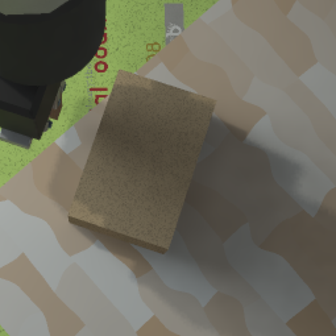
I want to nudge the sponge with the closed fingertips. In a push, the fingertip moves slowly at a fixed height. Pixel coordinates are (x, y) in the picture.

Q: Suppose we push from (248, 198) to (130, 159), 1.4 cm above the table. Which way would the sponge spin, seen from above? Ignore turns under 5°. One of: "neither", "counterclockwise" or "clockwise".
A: neither
